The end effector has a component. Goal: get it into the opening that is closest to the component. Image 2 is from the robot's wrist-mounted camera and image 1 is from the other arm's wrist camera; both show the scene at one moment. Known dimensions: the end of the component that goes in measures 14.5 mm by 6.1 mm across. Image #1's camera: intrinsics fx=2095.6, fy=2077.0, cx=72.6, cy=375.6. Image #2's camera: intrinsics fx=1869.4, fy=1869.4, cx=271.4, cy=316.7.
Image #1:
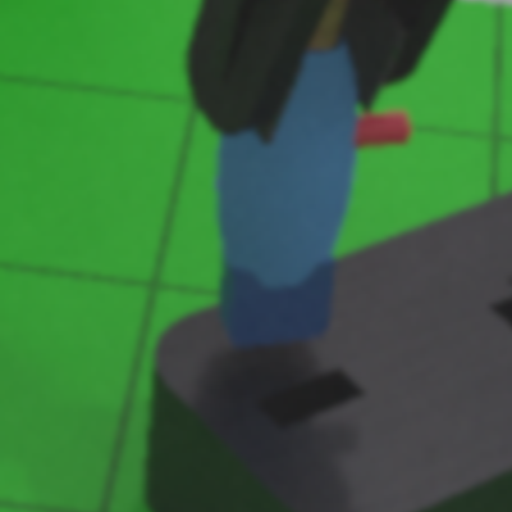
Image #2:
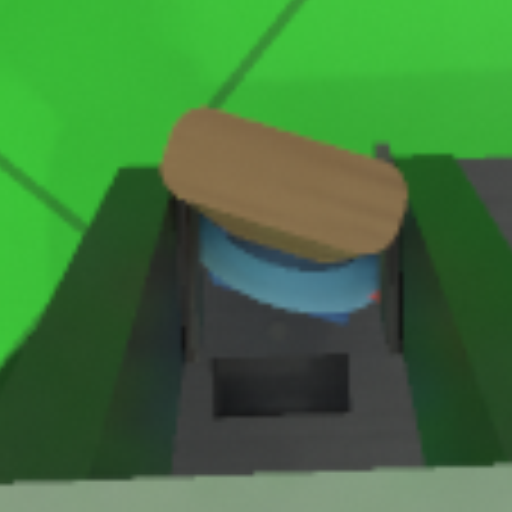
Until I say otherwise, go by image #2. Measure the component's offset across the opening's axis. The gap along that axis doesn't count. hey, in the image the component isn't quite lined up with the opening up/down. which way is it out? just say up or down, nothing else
up
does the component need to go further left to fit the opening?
yes
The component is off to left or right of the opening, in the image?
Right
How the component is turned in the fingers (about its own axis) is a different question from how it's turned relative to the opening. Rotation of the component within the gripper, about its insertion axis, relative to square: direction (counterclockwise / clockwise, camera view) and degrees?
clockwise, 20°
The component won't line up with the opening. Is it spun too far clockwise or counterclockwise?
It's spun 20° too far clockwise.
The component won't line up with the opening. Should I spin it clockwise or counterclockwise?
Spin it 20° counterclockwise.
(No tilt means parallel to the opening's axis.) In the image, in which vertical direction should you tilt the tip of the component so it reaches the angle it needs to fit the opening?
Up
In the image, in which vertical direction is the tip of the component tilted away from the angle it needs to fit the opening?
Down
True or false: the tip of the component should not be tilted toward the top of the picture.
False
